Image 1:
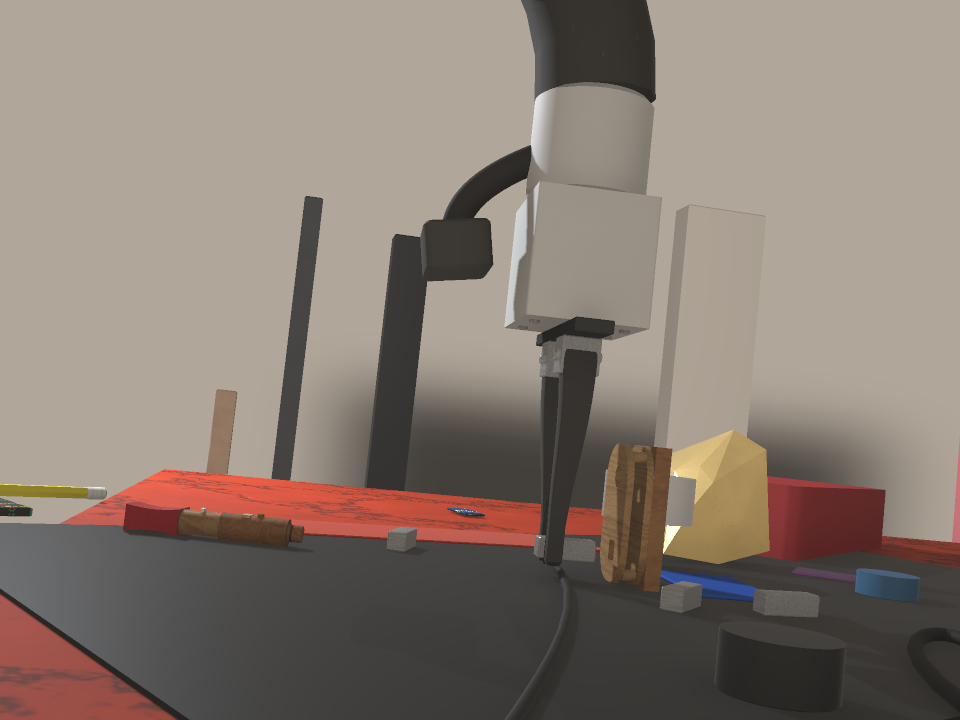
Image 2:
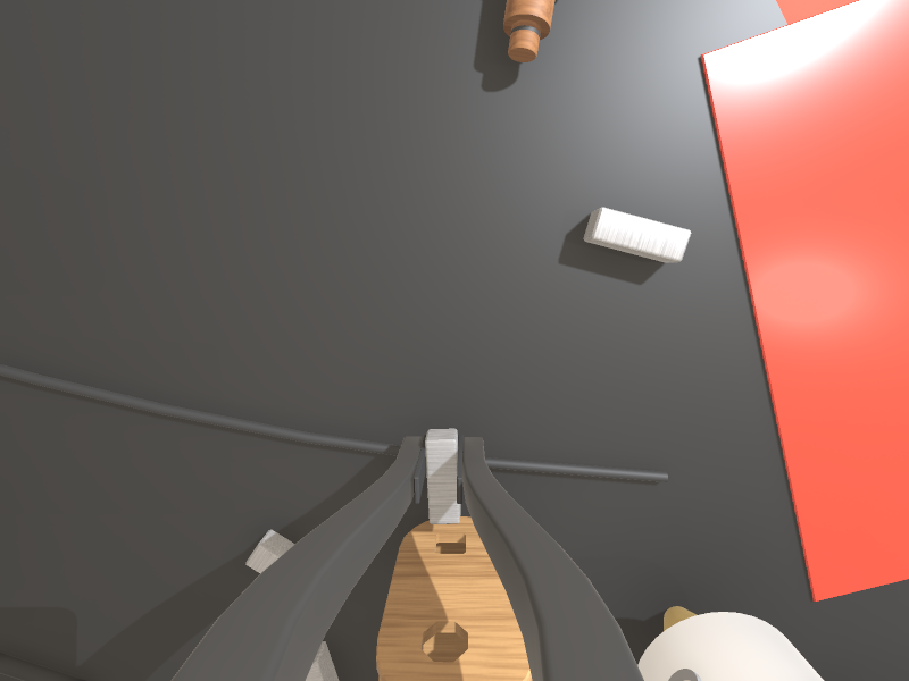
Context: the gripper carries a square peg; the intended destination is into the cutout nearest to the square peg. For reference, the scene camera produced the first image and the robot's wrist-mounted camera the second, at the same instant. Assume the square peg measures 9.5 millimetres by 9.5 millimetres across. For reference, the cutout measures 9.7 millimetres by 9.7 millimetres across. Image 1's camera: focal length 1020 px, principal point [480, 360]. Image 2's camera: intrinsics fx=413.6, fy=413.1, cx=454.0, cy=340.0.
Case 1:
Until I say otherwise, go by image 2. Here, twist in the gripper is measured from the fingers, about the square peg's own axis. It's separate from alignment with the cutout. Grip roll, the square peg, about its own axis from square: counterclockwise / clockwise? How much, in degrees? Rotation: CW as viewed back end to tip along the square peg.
0 degrees
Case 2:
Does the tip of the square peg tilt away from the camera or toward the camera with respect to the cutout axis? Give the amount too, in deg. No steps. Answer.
0 degrees
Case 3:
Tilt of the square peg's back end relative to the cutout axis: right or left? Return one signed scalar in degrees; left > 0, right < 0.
+1
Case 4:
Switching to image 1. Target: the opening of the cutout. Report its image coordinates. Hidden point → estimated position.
[611, 550]
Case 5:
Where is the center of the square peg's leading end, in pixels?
[593, 551]
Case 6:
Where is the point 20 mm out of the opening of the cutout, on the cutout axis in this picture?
[569, 546]
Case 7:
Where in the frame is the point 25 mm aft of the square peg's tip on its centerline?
[541, 546]
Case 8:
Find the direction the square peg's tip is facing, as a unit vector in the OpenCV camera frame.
[0.98, 0.11, 0.14]
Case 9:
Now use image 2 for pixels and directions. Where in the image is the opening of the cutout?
[450, 543]
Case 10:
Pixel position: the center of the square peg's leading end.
[445, 516]
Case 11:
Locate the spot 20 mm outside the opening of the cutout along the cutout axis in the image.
[449, 484]
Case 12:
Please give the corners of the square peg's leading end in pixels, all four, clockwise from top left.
[433, 509], [458, 508], [458, 523], [431, 524]
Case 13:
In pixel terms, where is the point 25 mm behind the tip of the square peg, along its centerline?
[441, 441]
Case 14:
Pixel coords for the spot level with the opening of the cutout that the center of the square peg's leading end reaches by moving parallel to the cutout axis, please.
[446, 541]
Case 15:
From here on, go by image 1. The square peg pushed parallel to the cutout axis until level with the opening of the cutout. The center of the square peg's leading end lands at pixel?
[611, 552]
